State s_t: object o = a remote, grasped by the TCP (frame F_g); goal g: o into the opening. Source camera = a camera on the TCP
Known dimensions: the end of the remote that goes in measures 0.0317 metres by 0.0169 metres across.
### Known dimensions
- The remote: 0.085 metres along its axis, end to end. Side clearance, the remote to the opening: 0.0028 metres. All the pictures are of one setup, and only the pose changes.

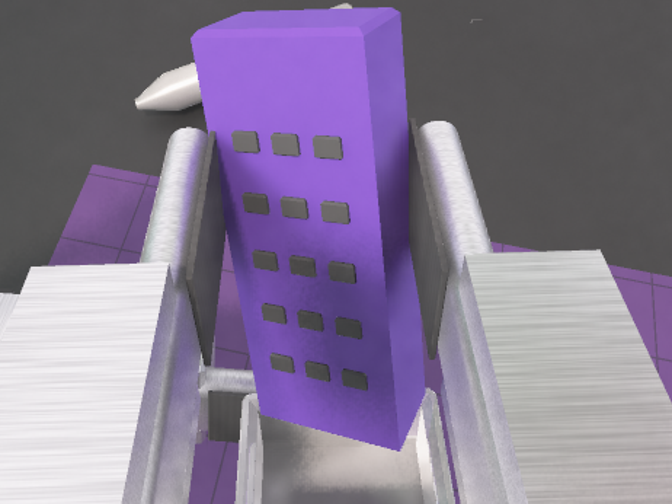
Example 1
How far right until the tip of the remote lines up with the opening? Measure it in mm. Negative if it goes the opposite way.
-0.2
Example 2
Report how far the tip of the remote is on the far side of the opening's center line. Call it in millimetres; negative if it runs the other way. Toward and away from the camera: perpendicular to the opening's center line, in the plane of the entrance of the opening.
7.1
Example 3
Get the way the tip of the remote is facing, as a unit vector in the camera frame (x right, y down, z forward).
[0.11, 0.92, 0.38]

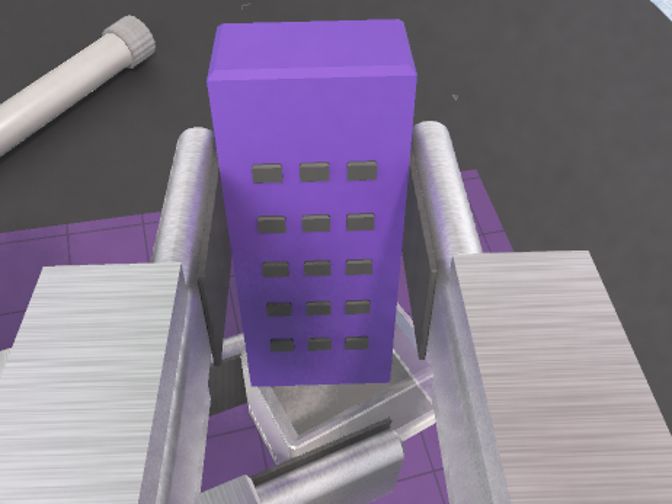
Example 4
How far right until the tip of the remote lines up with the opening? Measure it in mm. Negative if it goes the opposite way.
5.7
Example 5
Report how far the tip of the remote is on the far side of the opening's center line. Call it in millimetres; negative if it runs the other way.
-4.4
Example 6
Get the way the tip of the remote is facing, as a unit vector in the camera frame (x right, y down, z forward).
[0.01, 0.77, 0.64]

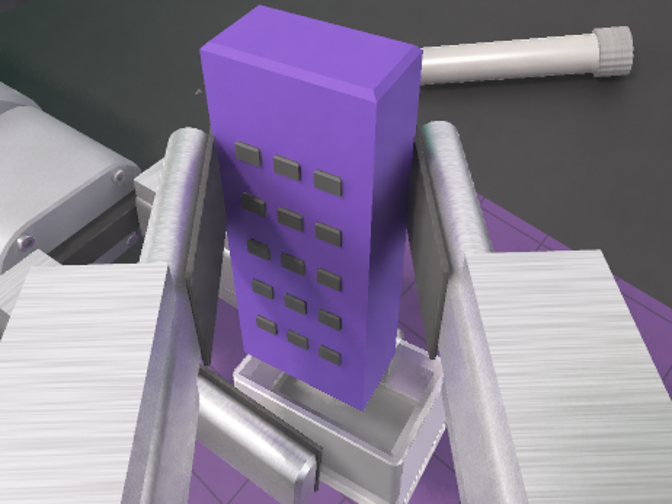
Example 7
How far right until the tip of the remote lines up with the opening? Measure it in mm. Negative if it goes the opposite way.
5.2
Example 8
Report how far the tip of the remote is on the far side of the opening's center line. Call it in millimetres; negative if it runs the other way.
3.5
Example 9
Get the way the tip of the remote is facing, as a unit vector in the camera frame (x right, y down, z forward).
[0.01, 0.77, 0.64]

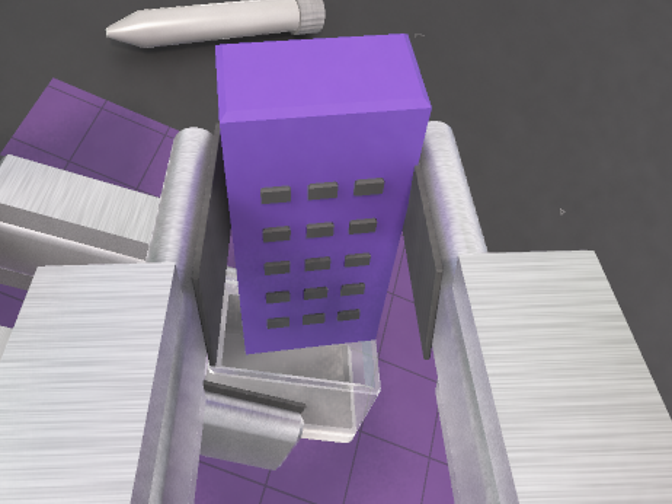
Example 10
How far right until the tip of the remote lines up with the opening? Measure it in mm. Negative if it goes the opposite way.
-0.9
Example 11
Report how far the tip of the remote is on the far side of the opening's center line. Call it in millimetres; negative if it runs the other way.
-2.4
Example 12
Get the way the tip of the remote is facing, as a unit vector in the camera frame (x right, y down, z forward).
[-0.04, 0.63, 0.78]

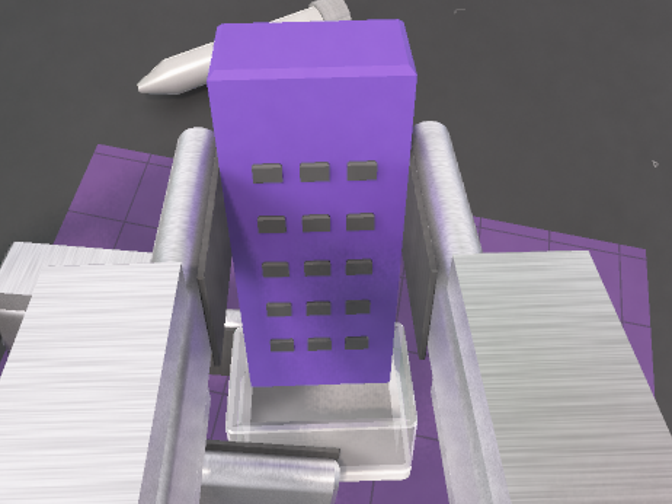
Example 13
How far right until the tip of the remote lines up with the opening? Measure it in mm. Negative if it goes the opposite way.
0.0
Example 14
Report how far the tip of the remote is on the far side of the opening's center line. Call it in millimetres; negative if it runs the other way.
0.0
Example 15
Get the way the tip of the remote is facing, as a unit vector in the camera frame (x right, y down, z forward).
[0.01, 0.77, 0.64]

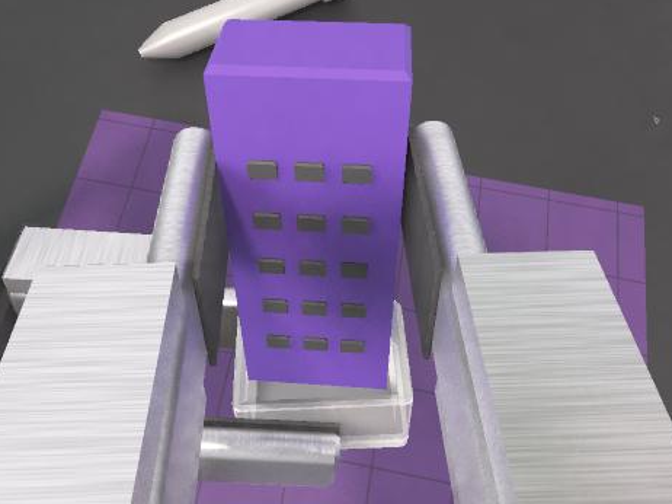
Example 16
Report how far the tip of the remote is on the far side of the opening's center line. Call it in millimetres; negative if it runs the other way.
-7.3
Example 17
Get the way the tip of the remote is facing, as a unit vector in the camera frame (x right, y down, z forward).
[0.01, 0.77, 0.64]

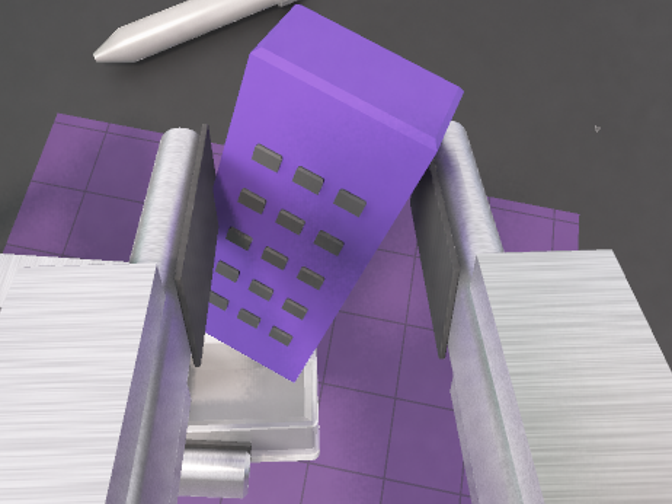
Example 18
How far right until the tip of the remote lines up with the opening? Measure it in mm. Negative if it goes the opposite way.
-6.4
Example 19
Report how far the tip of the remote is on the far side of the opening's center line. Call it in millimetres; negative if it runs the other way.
-1.9
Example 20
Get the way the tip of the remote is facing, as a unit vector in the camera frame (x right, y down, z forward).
[-0.29, 0.65, 0.71]

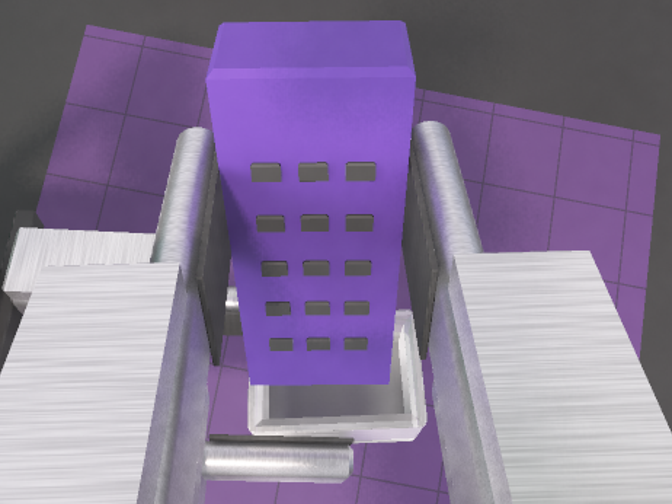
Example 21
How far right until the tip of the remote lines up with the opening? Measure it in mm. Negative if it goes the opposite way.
3.6
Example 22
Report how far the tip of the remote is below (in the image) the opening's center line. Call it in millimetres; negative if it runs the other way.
0.1
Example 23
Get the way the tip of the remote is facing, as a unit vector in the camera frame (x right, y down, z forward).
[0.01, 0.77, 0.64]
